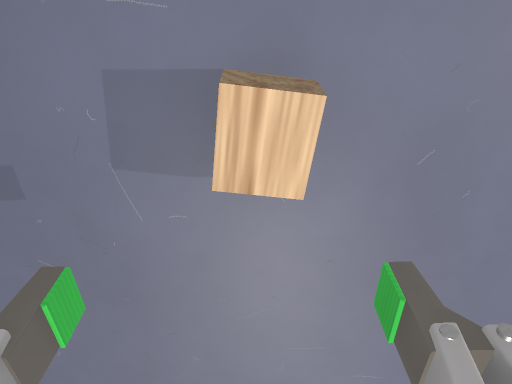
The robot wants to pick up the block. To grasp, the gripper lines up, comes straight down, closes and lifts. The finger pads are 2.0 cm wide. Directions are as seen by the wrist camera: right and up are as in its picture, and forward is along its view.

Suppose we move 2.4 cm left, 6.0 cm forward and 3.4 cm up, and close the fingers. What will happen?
A finger hits the block on the way in.

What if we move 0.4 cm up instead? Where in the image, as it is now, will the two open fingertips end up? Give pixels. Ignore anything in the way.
(78, 276) and (377, 272)

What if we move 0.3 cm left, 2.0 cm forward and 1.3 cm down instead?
(94, 307) and (352, 303)

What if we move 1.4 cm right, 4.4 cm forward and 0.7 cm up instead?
(155, 247) and (375, 244)

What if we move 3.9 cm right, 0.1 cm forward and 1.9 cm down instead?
(192, 340) and (490, 336)

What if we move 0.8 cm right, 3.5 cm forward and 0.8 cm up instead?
(136, 249) and (368, 245)
